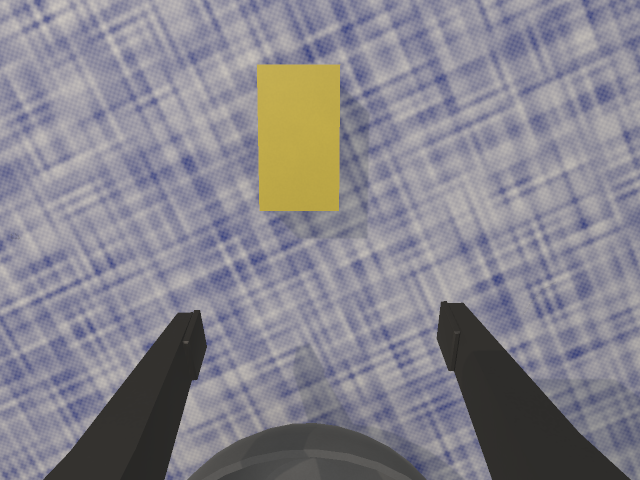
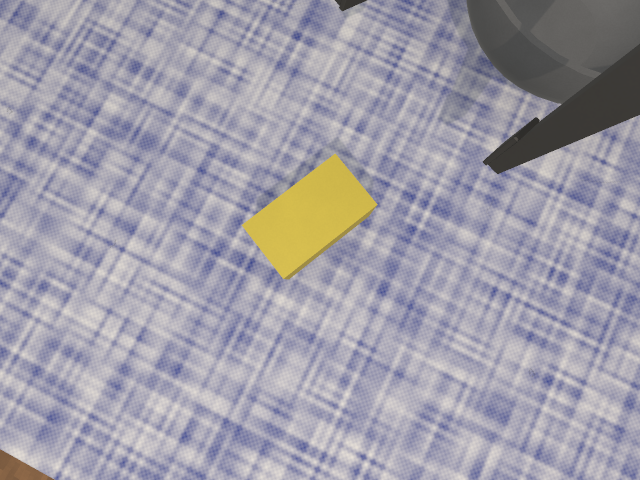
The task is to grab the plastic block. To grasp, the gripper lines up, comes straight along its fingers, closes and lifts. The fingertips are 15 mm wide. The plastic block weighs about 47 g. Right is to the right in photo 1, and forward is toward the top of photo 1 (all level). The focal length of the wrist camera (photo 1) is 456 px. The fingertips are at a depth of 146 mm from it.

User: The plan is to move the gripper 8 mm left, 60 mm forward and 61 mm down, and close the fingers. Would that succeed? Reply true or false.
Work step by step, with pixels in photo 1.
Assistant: Open fingertips: [214, 147] and [387, 141]
Their height above the table: 8 mm
Way in: clear.
The fingers overlap it by 26 mm from their tips.
Width at the pads: 31 mm
Once gripped, the pads press on it head-on.
Weight: about 47 g
Center of mass: [300, 142]
The pads can hold that.
Answer: true

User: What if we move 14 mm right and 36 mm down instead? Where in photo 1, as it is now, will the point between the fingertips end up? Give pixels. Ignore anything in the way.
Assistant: [355, 294]

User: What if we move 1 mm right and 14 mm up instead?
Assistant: [324, 340]

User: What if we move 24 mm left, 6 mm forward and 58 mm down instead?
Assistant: [266, 269]

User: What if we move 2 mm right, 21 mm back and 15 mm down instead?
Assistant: [325, 367]

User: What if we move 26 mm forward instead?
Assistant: [321, 243]

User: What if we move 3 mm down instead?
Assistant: [321, 320]
